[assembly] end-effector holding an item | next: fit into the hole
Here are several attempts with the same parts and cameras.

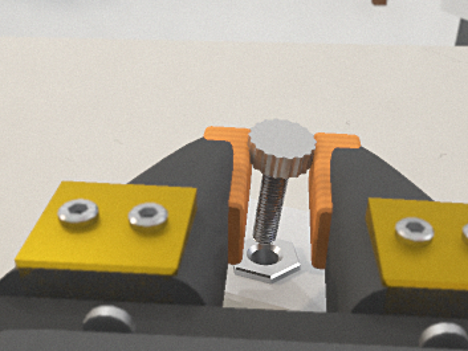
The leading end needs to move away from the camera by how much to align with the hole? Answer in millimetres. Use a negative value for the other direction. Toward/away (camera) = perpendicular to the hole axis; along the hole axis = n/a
1.4
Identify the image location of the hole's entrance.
(265, 254)
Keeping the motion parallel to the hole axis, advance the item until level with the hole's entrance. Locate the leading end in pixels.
(263, 258)

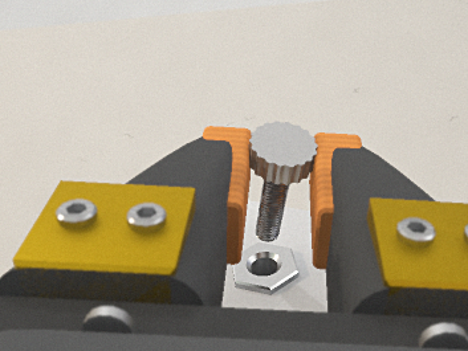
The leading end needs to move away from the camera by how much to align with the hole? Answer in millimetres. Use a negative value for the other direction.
0.8
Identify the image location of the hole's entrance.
(264, 263)
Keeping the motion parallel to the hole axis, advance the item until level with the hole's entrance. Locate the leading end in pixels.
(269, 265)

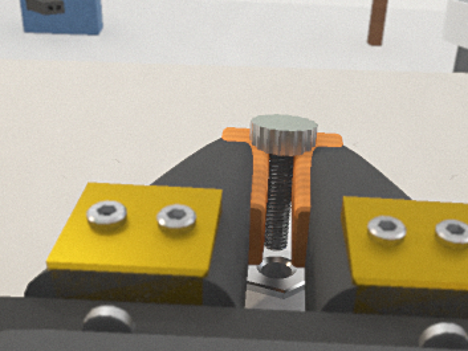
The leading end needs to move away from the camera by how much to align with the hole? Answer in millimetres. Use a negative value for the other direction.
-3.5
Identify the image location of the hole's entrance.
(276, 267)
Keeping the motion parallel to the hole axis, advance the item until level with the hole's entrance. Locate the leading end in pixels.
(274, 256)

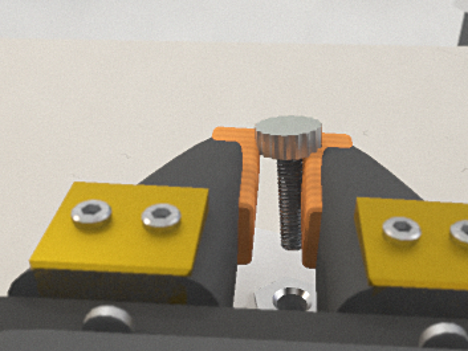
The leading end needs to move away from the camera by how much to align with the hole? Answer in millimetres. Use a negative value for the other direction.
-7.2
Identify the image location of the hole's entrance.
(292, 300)
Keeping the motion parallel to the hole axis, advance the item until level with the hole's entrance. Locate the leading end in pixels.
(290, 276)

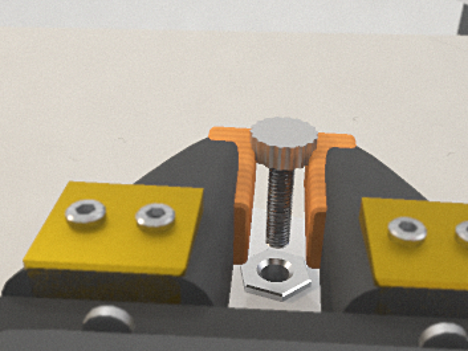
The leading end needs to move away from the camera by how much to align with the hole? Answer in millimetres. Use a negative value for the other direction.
0.0
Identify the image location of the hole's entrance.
(275, 269)
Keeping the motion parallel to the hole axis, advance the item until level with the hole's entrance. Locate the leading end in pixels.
(275, 269)

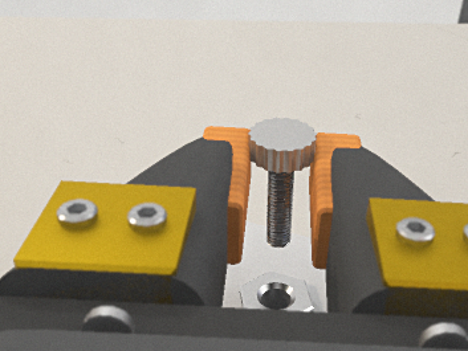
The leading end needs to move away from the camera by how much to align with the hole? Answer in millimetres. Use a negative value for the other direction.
-7.3
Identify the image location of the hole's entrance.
(276, 295)
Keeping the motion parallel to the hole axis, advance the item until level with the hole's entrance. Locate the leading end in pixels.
(276, 270)

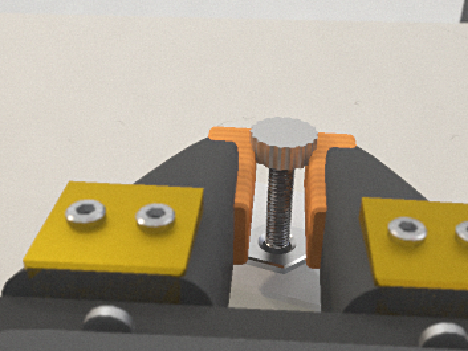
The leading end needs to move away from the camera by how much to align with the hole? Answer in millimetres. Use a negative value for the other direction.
0.1
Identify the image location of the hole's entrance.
(277, 242)
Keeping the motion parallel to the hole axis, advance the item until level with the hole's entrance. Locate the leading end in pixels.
(277, 242)

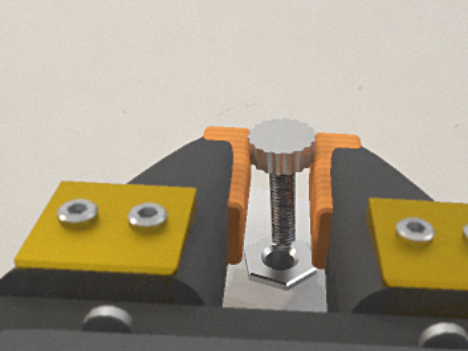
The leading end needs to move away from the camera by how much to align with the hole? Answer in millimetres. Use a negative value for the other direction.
-1.9
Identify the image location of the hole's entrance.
(280, 257)
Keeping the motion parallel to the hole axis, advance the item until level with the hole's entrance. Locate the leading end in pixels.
(282, 250)
